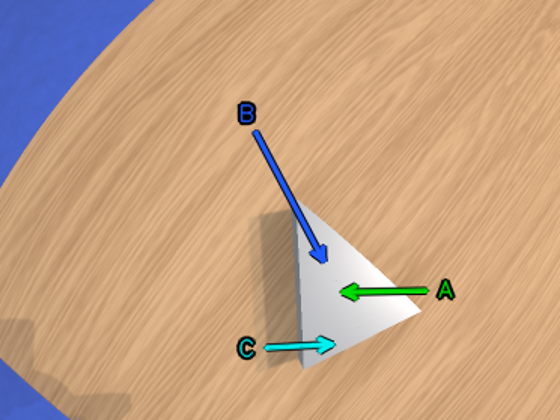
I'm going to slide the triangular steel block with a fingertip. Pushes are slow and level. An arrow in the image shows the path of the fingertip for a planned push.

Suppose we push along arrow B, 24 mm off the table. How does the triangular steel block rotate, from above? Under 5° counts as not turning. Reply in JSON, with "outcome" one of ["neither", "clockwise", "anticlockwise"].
{"outcome": "neither"}
